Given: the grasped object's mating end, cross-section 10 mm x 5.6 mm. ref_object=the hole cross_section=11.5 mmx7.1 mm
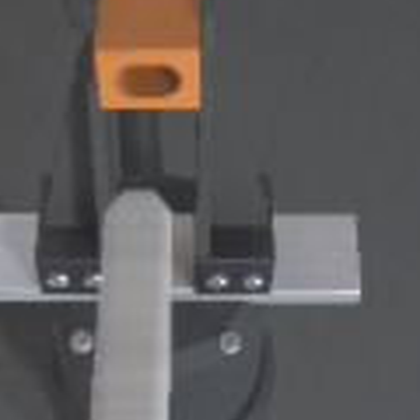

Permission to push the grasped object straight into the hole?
Yes. It's lined up and straight, so guide it straight in.
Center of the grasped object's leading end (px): (139, 198)
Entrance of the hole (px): (147, 81)
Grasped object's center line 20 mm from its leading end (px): (134, 300)
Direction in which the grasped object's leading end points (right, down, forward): [0.00, -0.69, 0.72]
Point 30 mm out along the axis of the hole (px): (141, 209)
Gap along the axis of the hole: 28.1 mm
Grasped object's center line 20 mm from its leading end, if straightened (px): (133, 300)
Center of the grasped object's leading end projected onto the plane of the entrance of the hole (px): (145, 79)
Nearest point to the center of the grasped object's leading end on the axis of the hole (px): (142, 200)
